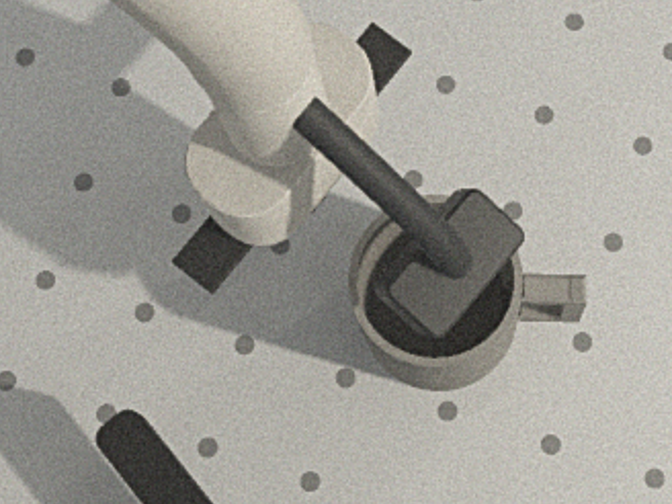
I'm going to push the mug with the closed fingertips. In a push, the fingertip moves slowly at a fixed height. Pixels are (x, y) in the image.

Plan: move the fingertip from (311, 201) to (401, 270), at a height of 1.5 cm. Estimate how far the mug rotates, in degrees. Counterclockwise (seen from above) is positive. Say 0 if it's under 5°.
0
